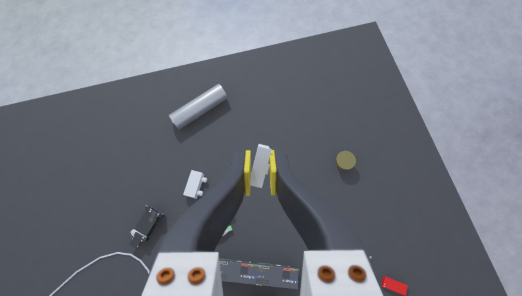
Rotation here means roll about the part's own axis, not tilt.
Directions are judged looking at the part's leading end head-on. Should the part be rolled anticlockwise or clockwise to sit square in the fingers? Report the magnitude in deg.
clockwise, 15°
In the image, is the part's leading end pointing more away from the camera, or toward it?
away
